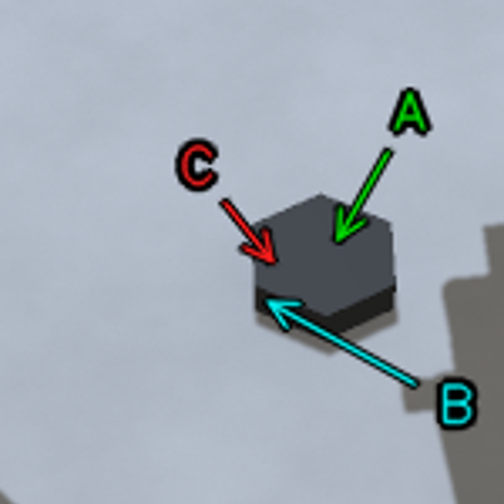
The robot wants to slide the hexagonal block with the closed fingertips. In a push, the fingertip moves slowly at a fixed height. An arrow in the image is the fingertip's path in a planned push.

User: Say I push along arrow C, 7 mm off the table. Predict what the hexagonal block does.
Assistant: It slides, and turns counterclockwise by about 30° (seen from above).
